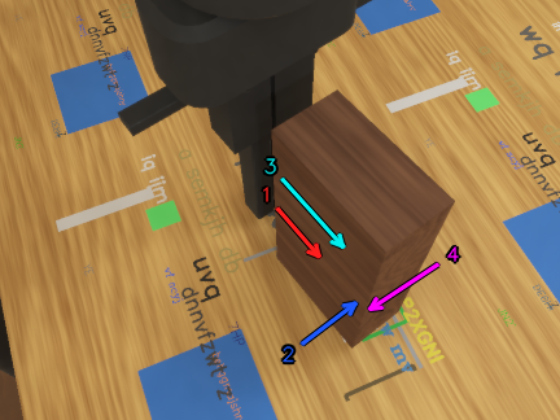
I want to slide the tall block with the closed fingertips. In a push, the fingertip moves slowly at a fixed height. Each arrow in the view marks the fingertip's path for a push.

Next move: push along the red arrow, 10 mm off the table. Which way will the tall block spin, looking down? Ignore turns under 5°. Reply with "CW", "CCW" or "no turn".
no turn
